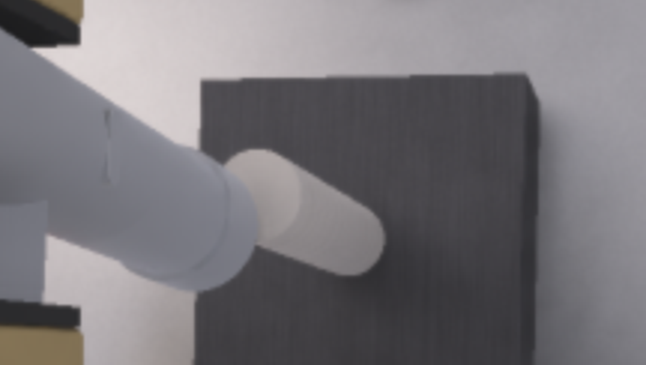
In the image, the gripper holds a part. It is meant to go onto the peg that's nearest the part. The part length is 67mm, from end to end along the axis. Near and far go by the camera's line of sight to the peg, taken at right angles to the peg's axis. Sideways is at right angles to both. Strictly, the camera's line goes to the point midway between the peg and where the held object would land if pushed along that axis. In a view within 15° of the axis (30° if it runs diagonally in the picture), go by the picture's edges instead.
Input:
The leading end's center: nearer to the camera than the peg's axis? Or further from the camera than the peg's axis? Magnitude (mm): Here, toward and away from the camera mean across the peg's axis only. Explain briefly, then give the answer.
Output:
Leading end at [195, 226], peg at [256, 195]
Gap along the axis ≈ 1.0 mm
Pushed straight on, it lands at [198, 227]
Its miss has a component of 41.6 px further from the camera
Scale that way ≈ 8.11 px/mm
Offset = 41.6 / 8.11 = 5.1 mm
Answer: Further, 5.1 mm
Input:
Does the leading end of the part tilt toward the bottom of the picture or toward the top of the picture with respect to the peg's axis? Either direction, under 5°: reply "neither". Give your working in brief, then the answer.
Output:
Leading end at [195, 226]
50 mm back along its center line: [6, 131]
If it were straight, that would be at [5, 160]
The difference has a component of 26.8 px toward the top of the picture
At about 11.88 px/mm, that's 26.8 / 11.88 = 2.3 mm
Its rear end leans asin(2.3 / 50) = 3° that way, so its leading end points toward the bottom of the picture
Answer: neither
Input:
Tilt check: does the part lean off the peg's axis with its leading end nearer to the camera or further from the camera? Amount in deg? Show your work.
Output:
If it were straight, the part would be seen about 20° from end-on
It's seen about 21° from end-on
Its rear end leans 21 - 20 = 1° further from the camera, so its leading end points nearer to the camera
Answer: Nearer, 1°
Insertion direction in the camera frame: [0.19, 0.02, 0.98]
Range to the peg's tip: 17.4 cm
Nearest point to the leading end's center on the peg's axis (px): [253, 194]
